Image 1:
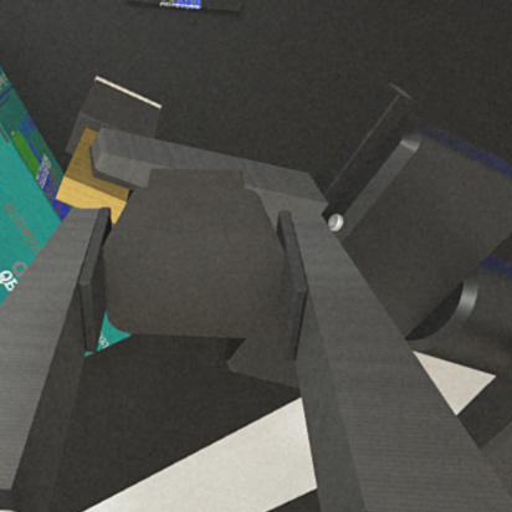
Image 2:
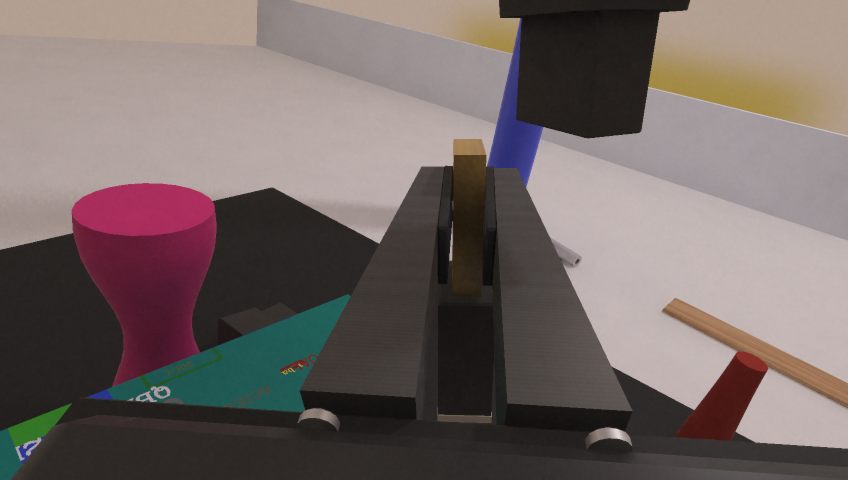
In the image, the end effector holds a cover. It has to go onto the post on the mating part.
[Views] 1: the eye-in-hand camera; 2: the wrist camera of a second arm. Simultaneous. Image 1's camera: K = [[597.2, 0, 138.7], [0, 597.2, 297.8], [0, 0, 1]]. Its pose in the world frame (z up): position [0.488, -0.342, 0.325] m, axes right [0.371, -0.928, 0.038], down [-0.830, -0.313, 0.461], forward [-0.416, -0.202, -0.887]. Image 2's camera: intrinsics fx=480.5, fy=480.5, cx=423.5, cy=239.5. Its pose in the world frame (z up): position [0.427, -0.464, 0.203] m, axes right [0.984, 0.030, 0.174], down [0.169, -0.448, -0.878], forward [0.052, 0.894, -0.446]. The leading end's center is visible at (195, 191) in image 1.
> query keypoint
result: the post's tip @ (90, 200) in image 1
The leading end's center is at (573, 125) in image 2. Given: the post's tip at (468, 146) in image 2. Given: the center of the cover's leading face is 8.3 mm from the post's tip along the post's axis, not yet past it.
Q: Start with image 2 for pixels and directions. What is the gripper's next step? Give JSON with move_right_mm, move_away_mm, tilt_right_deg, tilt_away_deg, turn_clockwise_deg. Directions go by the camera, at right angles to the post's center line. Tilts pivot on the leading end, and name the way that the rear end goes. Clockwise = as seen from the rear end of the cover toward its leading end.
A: {"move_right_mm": -20.7, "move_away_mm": 19.2, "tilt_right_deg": 0, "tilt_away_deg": 0, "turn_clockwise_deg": 24}
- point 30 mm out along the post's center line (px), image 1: (69, 262)
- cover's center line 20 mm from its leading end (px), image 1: (193, 233)
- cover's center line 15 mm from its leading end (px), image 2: (582, 36)
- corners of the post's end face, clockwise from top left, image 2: (453, 139), (481, 138), (486, 154), (453, 154)
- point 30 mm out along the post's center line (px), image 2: (471, 2)
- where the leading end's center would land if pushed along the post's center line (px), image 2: (568, 170)
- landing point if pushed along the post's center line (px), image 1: (196, 176)

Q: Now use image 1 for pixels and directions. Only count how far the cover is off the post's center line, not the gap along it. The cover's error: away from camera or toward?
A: Toward the camera.

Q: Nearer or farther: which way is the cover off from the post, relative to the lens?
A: Nearer
